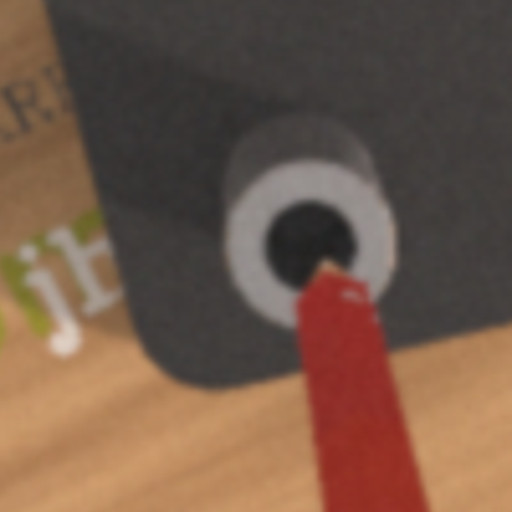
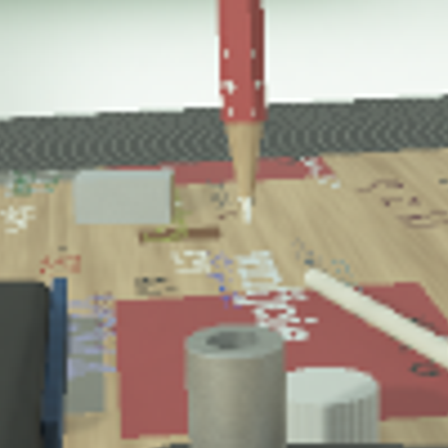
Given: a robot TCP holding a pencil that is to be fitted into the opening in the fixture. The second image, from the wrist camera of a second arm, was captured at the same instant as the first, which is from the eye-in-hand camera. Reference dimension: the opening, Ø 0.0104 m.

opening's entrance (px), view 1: [310, 247]
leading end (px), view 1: [326, 264]
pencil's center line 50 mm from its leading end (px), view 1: [357, 415]
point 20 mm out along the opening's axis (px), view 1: [318, 292]
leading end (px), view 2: [247, 221]
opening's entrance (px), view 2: [234, 339]
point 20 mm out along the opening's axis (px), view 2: [230, 235]
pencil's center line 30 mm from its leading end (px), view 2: [241, 56]
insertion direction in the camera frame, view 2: [0.04, 0.97, 0.25]
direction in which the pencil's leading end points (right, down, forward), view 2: [0.04, 0.97, 0.25]
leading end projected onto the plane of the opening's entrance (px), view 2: [251, 342]
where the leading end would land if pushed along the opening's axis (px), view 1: [315, 215]
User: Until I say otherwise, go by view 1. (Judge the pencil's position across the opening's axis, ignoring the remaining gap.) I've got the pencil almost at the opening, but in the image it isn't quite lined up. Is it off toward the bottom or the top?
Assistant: top
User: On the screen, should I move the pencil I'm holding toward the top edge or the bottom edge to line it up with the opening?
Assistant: bottom
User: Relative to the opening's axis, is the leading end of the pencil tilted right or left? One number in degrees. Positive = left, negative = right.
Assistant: 0.0
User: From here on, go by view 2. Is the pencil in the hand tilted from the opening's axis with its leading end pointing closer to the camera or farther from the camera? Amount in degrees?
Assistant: 0.0°
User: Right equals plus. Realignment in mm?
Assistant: -3.1 mm
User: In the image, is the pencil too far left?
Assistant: No
